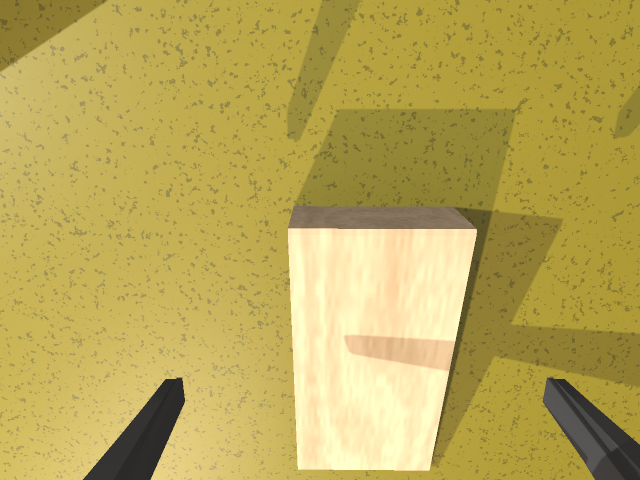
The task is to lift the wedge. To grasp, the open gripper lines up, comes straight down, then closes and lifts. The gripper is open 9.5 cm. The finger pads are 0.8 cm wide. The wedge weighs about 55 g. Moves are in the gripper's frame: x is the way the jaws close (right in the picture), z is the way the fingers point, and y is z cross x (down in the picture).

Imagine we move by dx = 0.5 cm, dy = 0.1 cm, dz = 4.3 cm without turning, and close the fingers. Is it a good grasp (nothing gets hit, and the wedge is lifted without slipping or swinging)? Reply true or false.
true

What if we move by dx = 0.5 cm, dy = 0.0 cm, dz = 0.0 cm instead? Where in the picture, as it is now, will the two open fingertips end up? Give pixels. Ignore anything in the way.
[203, 389] and [564, 389]

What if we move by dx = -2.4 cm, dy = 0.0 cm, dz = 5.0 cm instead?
[159, 304] and [416, 303]
